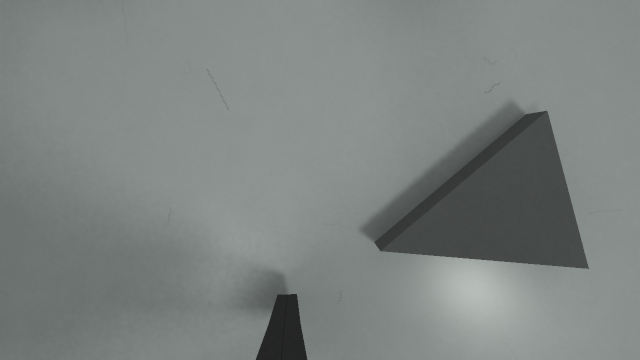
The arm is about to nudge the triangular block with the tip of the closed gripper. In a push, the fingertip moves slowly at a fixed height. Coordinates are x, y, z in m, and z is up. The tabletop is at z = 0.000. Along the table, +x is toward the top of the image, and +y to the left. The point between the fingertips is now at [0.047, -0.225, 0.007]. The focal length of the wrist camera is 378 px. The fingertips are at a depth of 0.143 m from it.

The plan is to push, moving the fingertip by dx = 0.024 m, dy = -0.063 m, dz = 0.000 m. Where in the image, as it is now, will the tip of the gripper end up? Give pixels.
[453, 242]

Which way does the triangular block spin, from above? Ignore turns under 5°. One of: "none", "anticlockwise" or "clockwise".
clockwise

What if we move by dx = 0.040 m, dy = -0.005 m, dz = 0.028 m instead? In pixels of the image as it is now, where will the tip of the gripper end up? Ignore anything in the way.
[299, 212]
